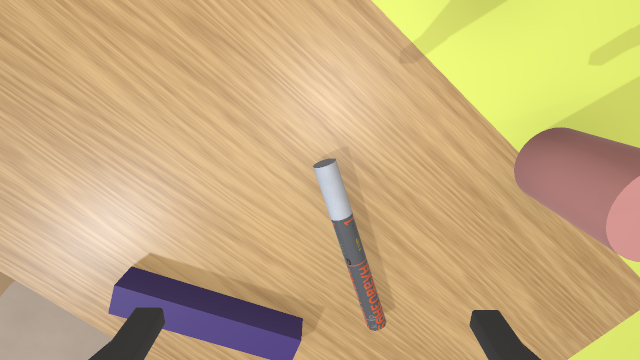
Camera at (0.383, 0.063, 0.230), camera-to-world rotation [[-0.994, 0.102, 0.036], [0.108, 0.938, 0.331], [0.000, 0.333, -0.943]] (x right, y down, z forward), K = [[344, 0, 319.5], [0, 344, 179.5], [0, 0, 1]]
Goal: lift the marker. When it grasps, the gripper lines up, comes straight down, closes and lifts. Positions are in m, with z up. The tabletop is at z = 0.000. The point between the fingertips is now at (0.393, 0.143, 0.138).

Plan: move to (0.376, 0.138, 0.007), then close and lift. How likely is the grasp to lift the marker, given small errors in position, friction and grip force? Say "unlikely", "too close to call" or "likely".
likely
